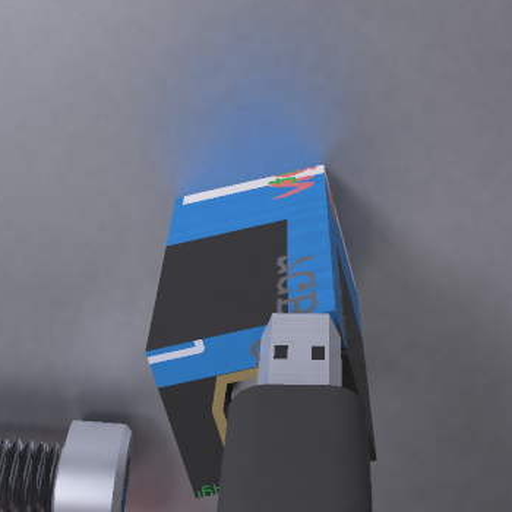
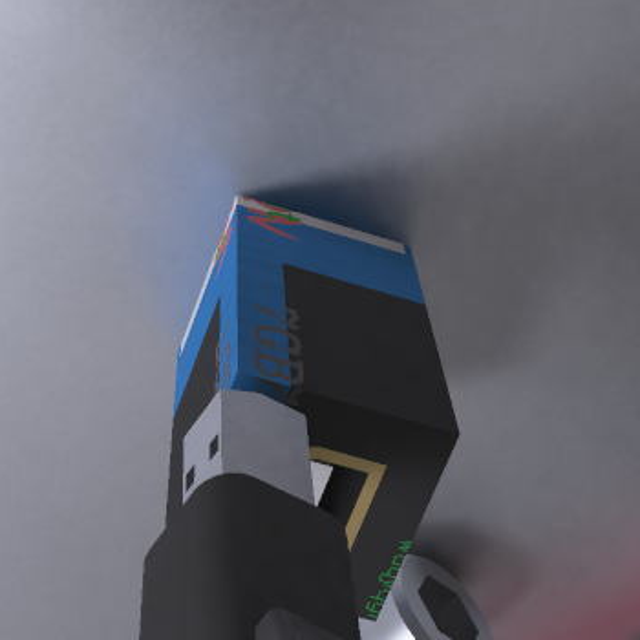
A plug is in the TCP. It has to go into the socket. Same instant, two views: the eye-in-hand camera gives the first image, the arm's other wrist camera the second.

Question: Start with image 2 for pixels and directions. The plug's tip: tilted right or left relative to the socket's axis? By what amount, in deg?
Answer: left, 1°

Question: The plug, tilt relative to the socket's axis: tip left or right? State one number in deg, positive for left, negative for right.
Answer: 1

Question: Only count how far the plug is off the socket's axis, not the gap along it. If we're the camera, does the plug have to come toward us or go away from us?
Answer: away from us

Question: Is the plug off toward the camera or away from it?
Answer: toward

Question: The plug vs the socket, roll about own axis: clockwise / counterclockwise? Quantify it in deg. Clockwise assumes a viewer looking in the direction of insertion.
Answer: clockwise, 13°

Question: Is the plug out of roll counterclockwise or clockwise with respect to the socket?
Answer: clockwise

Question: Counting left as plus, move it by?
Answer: -5.4 mm

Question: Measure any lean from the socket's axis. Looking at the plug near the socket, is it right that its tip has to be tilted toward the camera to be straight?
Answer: No

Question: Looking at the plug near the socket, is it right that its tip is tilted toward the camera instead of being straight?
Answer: Yes
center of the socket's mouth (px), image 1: (263, 407)
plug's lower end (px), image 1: (301, 341)
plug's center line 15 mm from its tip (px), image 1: (297, 462)
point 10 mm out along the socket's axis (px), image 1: (261, 482)
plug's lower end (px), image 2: (240, 429)
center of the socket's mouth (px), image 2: (309, 500)
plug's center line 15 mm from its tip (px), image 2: (246, 581)
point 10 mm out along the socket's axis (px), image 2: (316, 594)
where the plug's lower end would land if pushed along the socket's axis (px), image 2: (240, 417)
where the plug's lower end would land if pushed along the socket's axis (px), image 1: (300, 331)
